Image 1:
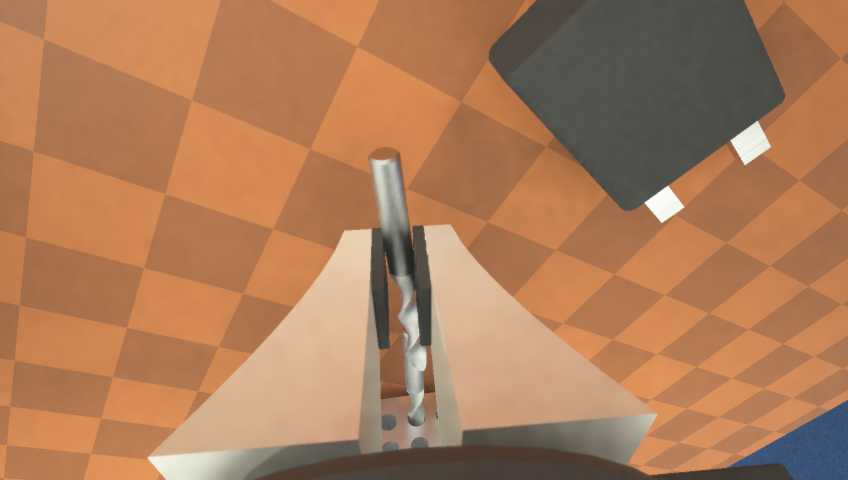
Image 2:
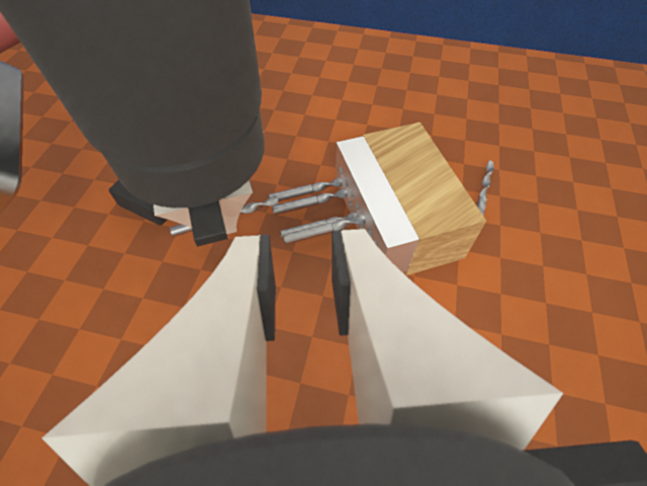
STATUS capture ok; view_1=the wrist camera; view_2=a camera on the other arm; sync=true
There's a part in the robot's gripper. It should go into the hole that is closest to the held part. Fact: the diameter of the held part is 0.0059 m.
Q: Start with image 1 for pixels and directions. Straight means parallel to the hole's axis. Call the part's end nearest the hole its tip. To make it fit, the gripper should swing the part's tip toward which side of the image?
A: Left
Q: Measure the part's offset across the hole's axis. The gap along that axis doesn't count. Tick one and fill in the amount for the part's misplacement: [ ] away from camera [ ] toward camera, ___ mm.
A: Away from camera, 0.9 mm
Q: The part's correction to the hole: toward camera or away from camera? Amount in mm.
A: Toward camera, 0.9 mm.
